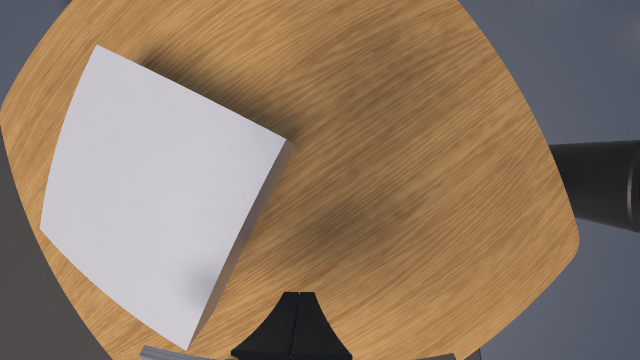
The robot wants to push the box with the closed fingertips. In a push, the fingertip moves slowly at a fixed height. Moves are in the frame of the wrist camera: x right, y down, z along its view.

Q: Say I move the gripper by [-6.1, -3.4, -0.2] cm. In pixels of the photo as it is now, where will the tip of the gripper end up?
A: [168, 220]

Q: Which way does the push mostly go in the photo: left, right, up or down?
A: left

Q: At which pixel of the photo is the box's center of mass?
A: [145, 191]

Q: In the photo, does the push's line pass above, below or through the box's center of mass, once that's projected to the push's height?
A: Through it

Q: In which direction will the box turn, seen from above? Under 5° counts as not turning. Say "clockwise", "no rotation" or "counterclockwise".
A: no rotation

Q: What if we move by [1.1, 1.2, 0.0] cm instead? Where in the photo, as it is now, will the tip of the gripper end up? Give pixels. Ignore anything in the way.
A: [324, 320]

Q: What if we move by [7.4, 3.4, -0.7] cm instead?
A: [449, 353]

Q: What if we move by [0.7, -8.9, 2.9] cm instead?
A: [316, 112]

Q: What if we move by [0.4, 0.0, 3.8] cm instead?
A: [310, 271]
